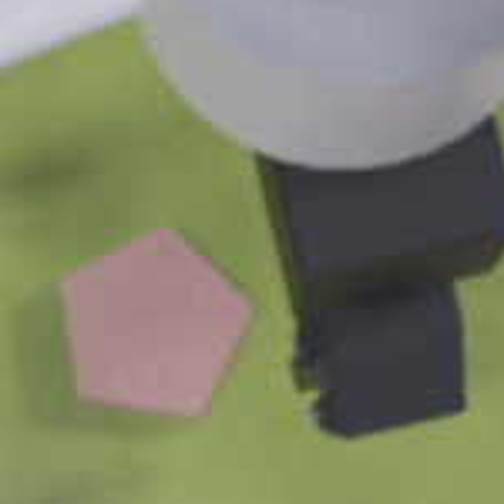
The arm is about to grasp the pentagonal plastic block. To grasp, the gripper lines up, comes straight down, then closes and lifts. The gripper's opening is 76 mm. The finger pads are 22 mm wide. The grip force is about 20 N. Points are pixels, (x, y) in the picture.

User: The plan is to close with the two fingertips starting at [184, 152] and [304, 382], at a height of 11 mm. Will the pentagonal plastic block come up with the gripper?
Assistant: No
